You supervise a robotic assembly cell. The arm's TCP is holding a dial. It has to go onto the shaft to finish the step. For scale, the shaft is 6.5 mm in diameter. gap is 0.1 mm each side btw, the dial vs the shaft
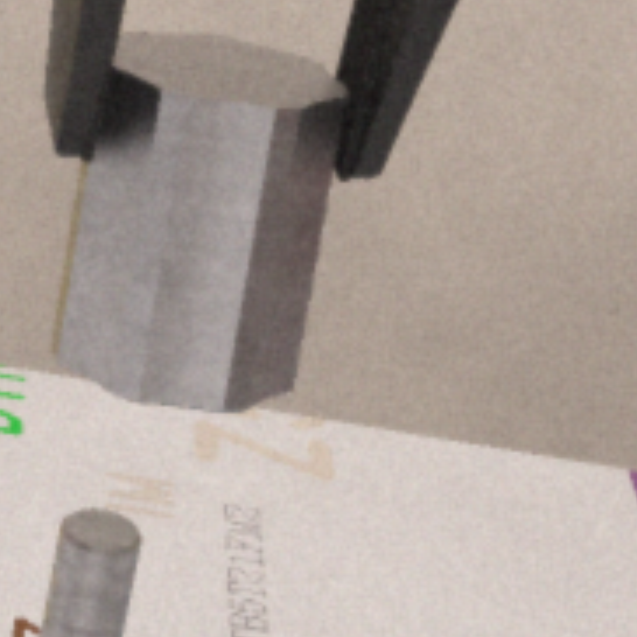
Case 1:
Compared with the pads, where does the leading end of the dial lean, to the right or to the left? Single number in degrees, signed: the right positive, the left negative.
-1

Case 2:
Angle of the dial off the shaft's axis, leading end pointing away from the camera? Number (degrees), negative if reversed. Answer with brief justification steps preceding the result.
If it were straight, the dial would be seen about 61° from end-on
It's seen about 69° from end-on
Its rear end leans 69 - 61 = 8° further from the camera, so its leading end points nearer to the camera
Final answer: -8

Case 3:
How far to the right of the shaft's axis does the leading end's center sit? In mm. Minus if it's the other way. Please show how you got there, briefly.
Leading end at x=172, y=364, shaft at x=102, y=528
Gap along the axis ≈ 16.5 mm
Pushed straight on, it lands at x=135, y=547
Its miss has a component of 36.6 px to the right
Scale that way ≈ 12.72 px/mm
Offset = 36.6 / 12.72 = 2.9 mm
Final answer: 2.9

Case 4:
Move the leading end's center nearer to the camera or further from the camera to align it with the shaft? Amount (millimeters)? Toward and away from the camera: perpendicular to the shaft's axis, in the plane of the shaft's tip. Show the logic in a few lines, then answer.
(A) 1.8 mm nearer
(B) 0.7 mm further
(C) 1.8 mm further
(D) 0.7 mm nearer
Leading end at x=172, y=364, shaft at x=102, y=528
Gap along the axis ≈ 16.5 mm
Pushed straight on, it lands at x=135, y=547
Its miss has a component of 12.0 px nearer to the camera
Scale that way ≈ 6.83 px/mm
Offset = 12.0 / 6.83 = 1.8 mm
Final answer: C

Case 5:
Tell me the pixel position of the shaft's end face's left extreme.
x=66, y=521

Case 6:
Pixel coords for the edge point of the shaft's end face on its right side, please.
x=137, y=535

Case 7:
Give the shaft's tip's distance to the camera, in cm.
24.0 cm

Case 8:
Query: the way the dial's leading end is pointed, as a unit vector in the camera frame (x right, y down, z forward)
[-0.16, 0.95, 0.25]
